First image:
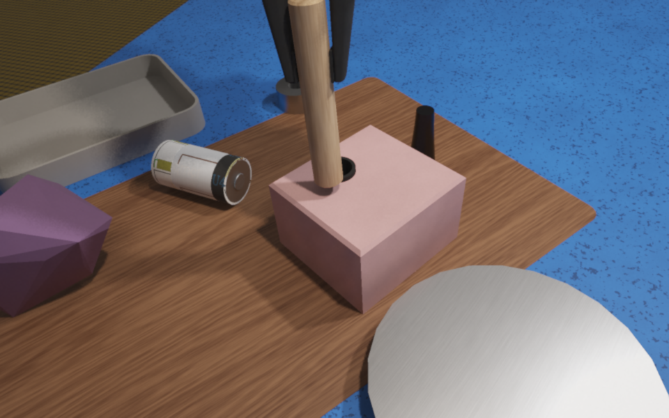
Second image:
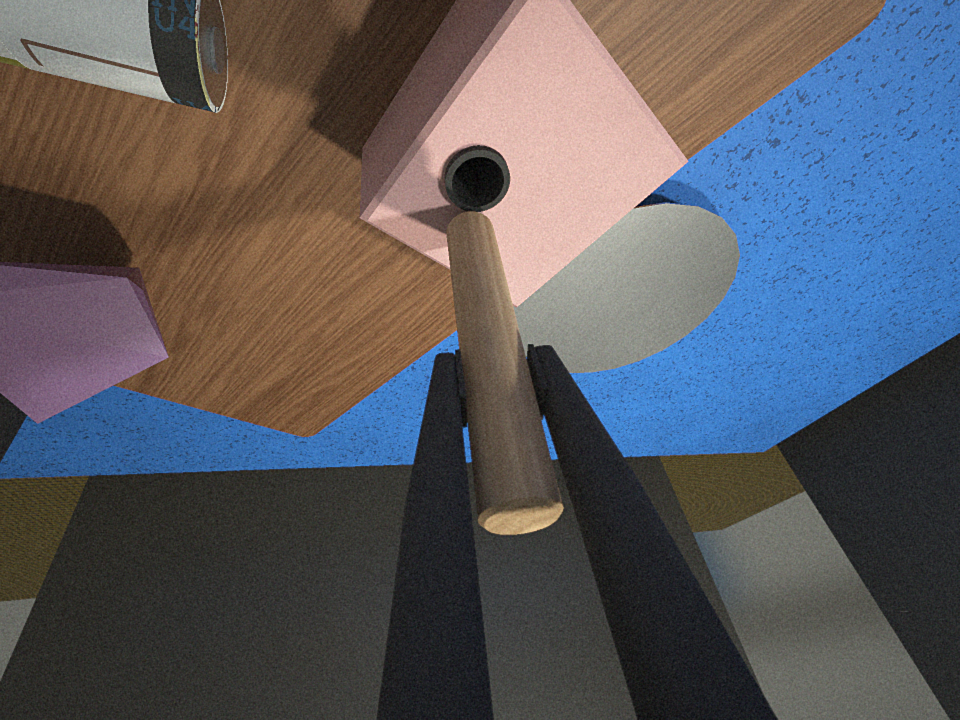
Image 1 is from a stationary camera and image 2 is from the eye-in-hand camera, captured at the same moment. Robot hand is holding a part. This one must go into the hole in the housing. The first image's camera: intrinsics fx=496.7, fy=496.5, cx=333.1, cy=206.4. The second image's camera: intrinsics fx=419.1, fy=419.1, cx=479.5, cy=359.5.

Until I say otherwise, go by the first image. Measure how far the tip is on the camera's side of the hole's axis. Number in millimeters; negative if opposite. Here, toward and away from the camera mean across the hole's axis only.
14.3
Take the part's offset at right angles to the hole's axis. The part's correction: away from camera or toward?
Away from the camera.
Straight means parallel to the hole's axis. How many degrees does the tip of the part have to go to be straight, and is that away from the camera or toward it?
4°, away from the camera
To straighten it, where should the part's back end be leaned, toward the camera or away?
It should be leaned toward the camera.
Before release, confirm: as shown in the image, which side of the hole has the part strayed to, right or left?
Left
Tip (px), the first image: (328, 180)
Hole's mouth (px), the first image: (337, 167)
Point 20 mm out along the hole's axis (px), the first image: (335, 138)
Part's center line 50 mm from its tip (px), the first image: (318, 96)
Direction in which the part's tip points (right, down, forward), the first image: [0.09, 0.77, 0.64]
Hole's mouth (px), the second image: (478, 183)
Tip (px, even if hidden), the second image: (470, 231)
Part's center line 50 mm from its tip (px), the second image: (489, 339)
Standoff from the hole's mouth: 3.3 mm
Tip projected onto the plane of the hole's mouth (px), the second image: (468, 225)
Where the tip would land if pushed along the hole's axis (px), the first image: (329, 184)
